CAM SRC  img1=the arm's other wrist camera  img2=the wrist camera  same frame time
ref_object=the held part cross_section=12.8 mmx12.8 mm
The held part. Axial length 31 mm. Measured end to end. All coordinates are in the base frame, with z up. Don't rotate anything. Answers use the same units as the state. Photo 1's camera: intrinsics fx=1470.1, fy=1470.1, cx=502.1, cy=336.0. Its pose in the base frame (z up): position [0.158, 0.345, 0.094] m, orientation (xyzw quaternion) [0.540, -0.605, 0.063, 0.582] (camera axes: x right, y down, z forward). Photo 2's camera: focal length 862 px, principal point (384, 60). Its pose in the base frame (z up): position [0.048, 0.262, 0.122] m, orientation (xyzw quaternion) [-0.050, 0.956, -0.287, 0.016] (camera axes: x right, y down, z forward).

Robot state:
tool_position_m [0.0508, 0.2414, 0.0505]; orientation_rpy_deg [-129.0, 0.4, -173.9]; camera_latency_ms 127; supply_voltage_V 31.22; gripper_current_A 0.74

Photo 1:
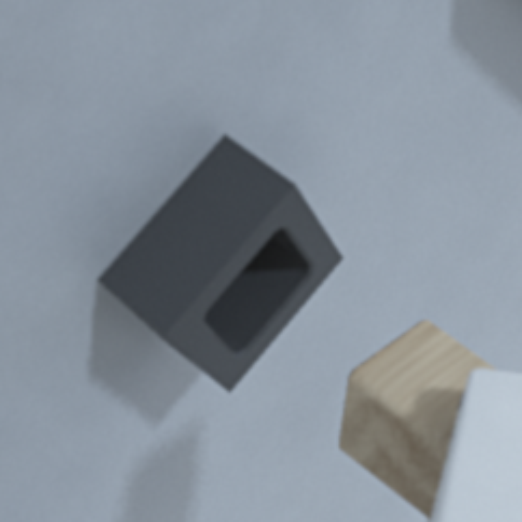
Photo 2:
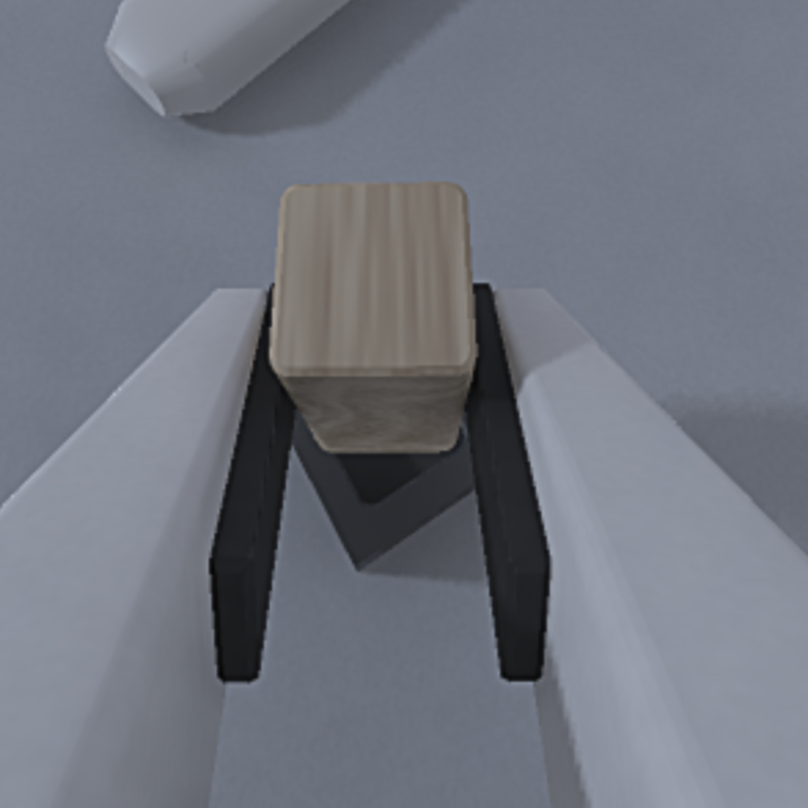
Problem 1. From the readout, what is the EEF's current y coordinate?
0.2414
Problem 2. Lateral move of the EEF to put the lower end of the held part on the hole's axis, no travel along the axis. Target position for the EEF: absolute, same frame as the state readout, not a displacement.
[0.0507, 0.2415, 0.0505]
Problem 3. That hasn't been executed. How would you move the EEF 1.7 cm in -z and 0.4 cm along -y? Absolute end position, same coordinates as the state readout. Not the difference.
[0.0508, 0.2374, 0.0335]
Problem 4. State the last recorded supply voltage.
31.22 V
